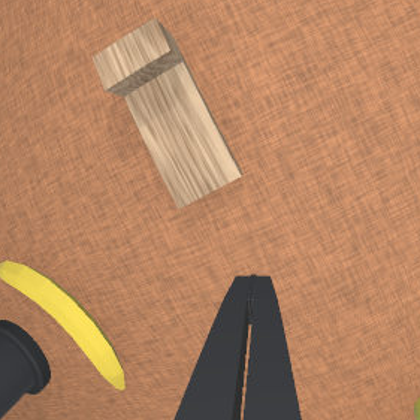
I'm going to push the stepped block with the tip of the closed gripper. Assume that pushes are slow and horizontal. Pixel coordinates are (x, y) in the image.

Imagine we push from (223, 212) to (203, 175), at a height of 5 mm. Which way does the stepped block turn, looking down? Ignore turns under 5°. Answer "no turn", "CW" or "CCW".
no turn
